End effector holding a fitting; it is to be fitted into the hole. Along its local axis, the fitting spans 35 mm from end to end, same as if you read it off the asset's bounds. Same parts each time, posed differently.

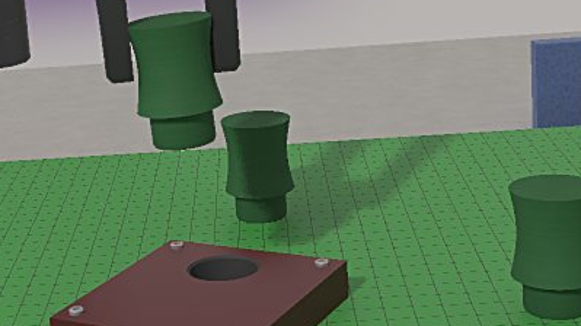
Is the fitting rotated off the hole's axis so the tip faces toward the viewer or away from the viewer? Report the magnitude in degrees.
toward, 1°
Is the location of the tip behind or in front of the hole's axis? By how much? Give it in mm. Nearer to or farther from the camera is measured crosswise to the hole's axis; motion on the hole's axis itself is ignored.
in front, 8.1 mm
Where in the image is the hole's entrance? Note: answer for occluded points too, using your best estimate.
(223, 267)

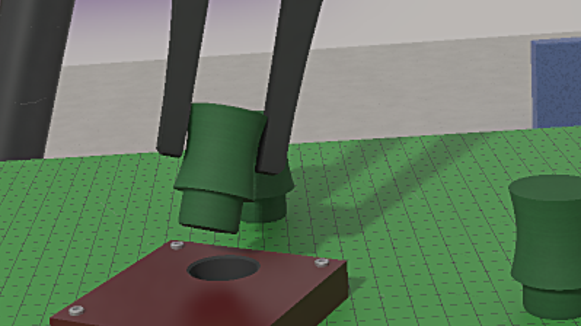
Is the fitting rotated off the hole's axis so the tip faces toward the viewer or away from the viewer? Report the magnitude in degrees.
toward, 22°
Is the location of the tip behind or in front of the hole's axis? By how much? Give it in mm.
behind, 0.8 mm
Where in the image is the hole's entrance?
(223, 267)

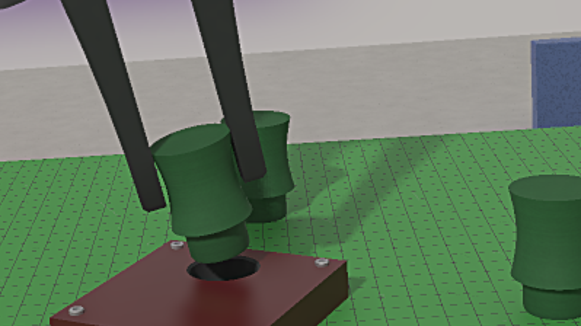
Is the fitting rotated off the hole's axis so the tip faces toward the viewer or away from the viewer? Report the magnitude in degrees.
away, 2°
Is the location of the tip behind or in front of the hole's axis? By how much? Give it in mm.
behind, 0.4 mm
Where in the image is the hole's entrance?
(223, 267)

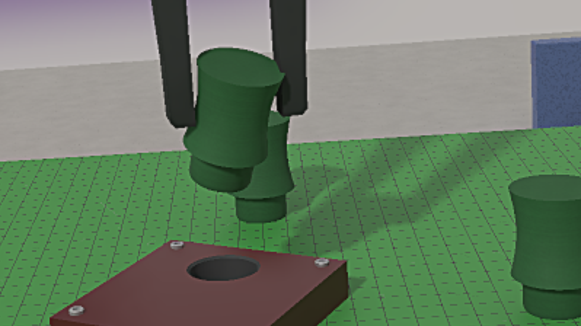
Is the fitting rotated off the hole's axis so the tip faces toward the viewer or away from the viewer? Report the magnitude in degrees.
away, 13°
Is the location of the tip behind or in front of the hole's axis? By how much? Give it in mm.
in front, 5.7 mm
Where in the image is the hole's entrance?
(223, 267)

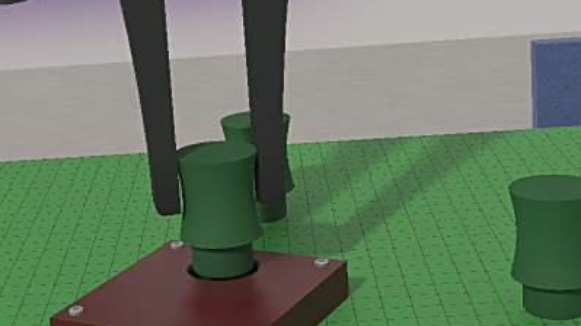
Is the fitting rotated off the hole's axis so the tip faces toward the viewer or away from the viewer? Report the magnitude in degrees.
0°
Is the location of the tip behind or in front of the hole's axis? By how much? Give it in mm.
0.0 mm
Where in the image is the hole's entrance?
(223, 267)

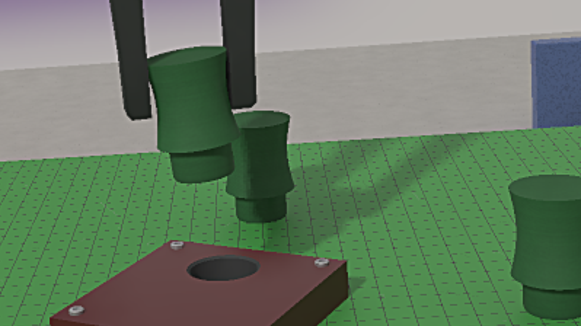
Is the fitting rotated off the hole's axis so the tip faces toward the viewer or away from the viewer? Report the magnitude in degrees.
toward, 1°
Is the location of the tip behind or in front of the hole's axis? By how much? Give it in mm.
in front, 2.8 mm
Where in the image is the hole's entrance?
(223, 267)

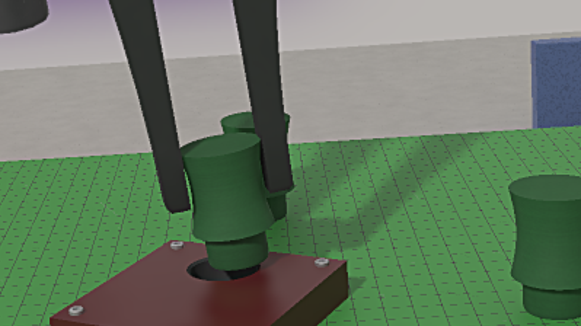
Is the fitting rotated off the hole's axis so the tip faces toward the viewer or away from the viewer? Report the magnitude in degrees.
toward, 1°
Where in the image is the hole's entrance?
(223, 267)

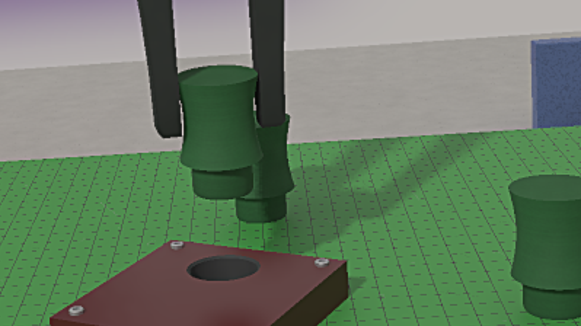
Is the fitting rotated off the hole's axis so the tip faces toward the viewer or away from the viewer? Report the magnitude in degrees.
away, 2°
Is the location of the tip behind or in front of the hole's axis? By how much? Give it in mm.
behind, 6.8 mm
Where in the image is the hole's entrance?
(223, 267)
